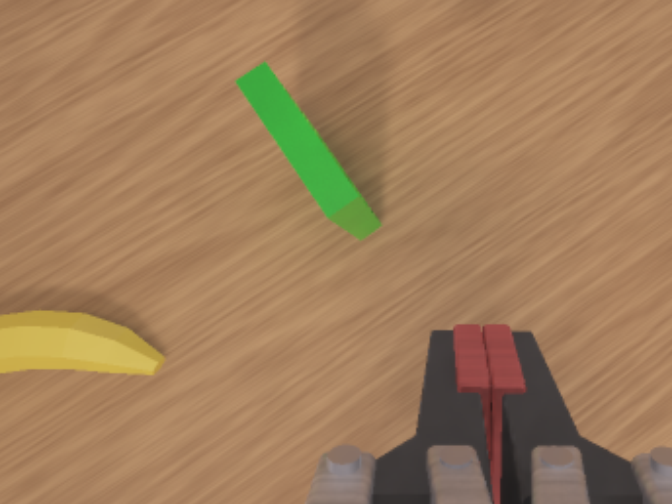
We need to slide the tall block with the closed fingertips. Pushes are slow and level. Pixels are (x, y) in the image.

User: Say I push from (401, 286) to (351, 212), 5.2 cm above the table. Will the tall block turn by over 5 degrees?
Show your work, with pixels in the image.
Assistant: In the image, it goes mostly up.
The center of mass is at (320, 165).
The push's line passes through the center of mass.
Pushing up, through the center of mass, slides it with almost no turn.
Answer: No
